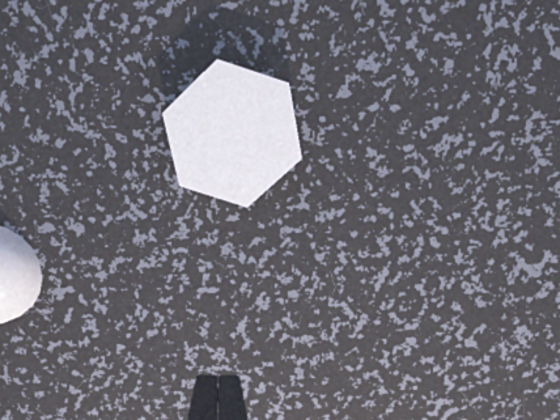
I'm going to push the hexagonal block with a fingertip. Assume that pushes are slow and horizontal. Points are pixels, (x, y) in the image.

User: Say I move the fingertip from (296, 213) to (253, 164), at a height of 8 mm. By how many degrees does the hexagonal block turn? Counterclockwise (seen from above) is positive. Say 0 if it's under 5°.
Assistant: 0
